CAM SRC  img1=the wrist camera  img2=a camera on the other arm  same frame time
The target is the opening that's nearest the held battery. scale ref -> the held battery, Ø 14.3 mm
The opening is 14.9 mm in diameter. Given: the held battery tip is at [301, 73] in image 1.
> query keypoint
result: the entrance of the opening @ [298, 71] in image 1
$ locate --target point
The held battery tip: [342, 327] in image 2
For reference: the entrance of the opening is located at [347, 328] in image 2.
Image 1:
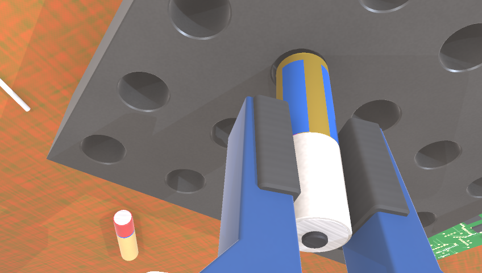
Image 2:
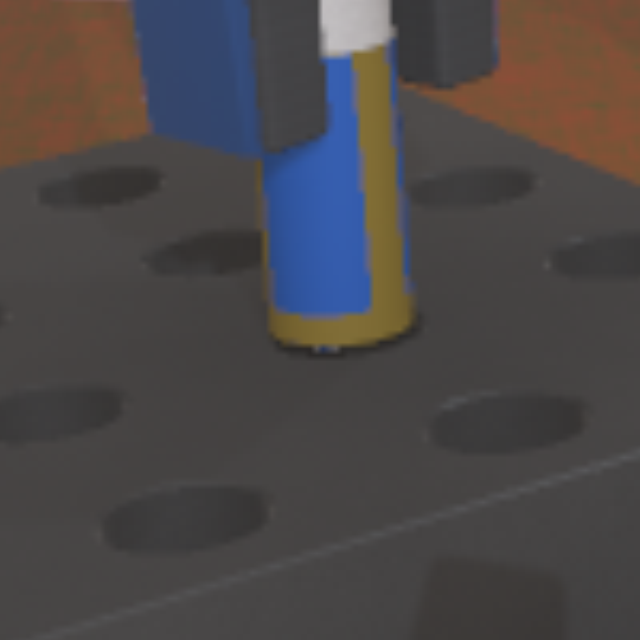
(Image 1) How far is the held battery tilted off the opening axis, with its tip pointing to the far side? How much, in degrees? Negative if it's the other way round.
+1
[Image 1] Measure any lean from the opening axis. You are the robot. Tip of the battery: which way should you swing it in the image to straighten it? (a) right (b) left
b
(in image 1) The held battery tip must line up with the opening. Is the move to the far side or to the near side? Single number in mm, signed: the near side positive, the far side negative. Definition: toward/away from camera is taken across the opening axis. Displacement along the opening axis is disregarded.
+0.2
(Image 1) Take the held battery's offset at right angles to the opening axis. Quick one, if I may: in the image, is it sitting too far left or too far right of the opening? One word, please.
right
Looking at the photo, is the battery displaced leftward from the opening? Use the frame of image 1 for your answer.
No
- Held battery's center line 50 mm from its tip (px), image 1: [314, 236]
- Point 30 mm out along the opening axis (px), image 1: [311, 155]
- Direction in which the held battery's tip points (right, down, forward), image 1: [0.05, -0.74, 0.67]
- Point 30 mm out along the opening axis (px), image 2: [314, 36]
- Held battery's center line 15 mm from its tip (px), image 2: [330, 180]
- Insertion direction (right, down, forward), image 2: [0.08, 0.94, 0.32]
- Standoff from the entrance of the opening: 0.5 mm
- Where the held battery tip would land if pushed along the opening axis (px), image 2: [342, 331]
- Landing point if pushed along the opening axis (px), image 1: [301, 71]
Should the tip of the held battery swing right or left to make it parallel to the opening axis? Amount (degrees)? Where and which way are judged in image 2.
Right, 2 deg
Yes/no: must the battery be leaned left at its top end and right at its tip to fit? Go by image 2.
yes
